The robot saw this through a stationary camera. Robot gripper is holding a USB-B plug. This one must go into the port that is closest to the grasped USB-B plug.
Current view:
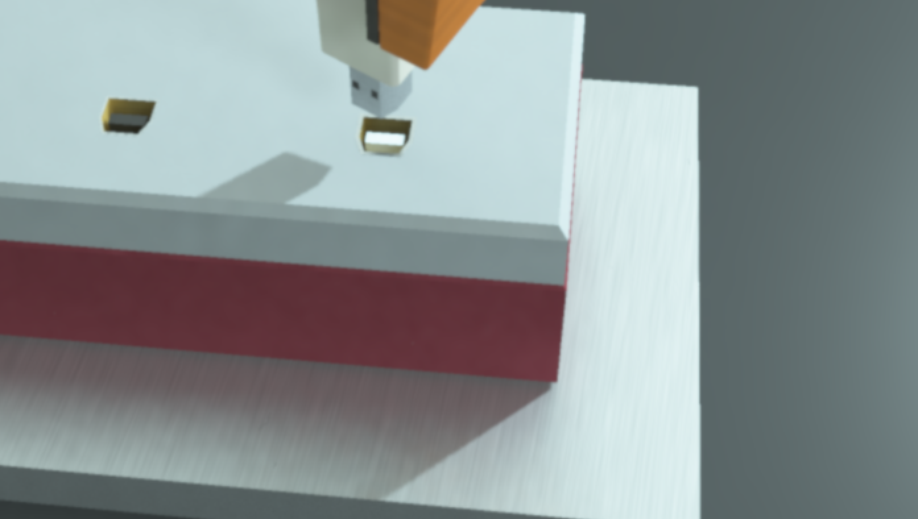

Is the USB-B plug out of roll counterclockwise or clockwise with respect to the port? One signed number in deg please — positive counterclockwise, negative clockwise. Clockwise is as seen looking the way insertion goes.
-25

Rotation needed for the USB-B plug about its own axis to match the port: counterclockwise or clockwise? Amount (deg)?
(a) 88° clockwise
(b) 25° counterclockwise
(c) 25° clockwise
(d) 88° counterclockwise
b

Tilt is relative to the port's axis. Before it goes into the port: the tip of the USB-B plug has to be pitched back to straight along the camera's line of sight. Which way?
Toward the lens

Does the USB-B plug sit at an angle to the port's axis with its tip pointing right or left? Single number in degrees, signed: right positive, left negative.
-2

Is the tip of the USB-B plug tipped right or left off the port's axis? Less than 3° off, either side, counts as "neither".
neither
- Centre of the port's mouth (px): (384, 135)
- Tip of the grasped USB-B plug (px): (378, 97)
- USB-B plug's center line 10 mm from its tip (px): (377, 56)
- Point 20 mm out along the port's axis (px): (376, 48)
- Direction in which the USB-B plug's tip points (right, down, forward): [-0.04, 0.51, 0.86]
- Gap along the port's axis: 9 mm
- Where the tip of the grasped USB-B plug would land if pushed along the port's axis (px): (382, 132)
